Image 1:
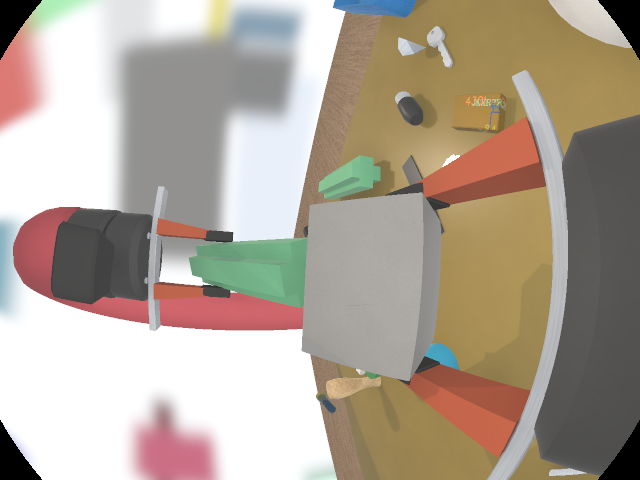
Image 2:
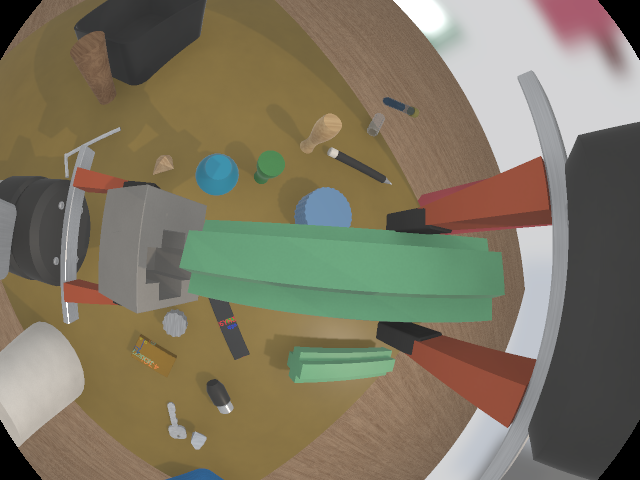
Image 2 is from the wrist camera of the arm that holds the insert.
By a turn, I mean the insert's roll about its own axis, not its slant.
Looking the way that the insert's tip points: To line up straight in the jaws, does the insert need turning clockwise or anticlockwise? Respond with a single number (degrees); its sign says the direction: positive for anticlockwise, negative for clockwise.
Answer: 16

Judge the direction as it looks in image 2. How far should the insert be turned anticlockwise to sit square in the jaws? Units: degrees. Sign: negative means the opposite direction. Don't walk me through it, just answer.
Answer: 16

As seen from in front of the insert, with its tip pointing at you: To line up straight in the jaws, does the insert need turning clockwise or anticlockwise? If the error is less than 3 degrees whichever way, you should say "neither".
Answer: Clockwise

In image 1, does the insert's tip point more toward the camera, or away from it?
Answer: Toward
